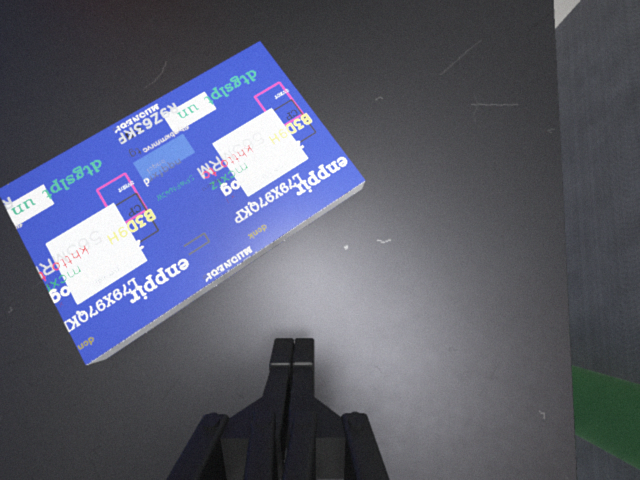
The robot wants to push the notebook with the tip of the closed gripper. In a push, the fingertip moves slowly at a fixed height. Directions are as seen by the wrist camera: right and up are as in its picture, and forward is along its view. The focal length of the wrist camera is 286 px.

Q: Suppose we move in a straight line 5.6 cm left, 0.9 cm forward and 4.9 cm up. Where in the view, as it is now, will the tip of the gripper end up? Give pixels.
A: (175, 241)

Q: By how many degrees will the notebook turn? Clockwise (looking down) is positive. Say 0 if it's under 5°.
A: 19

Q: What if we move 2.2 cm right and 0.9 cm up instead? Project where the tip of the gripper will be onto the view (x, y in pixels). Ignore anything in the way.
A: (345, 335)

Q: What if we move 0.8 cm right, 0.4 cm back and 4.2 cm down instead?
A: (314, 464)

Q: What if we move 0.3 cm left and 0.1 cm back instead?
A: (288, 358)

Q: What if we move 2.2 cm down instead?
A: (295, 409)

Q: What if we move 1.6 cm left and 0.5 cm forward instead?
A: (259, 352)
